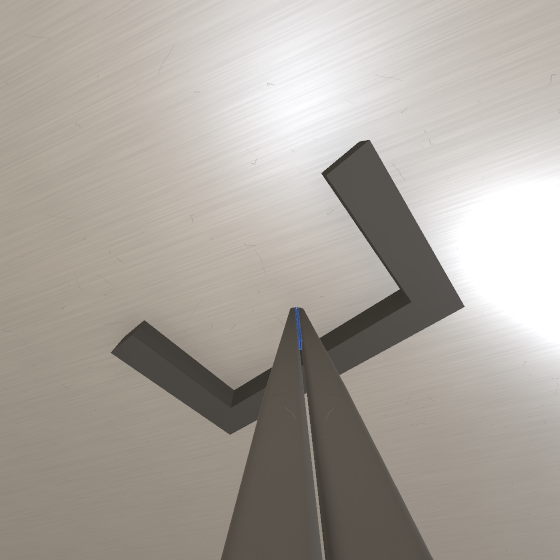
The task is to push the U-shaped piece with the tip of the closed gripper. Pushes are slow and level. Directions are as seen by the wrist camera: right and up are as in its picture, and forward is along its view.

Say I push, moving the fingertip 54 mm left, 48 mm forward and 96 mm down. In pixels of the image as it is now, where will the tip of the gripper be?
(218, 435)

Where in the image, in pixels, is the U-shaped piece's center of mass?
(295, 339)

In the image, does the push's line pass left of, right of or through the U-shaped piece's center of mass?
Left of it

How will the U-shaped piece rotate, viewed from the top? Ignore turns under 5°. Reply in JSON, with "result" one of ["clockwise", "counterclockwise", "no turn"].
{"result": "counterclockwise"}
